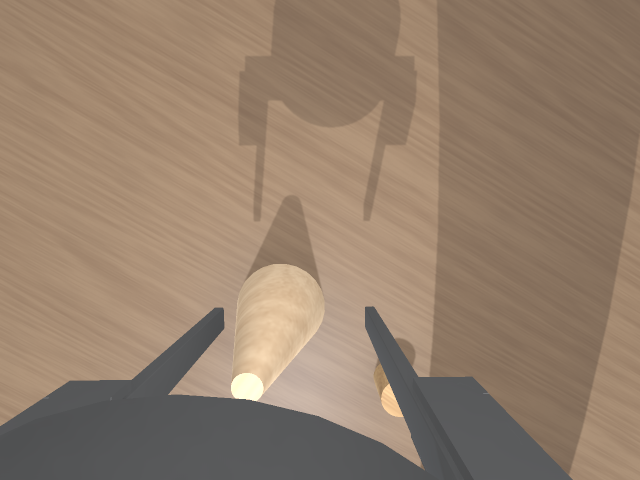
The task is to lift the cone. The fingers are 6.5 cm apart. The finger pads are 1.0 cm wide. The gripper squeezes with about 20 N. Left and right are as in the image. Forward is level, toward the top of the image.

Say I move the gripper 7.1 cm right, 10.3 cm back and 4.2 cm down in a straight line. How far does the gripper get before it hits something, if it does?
About 0.9 cm
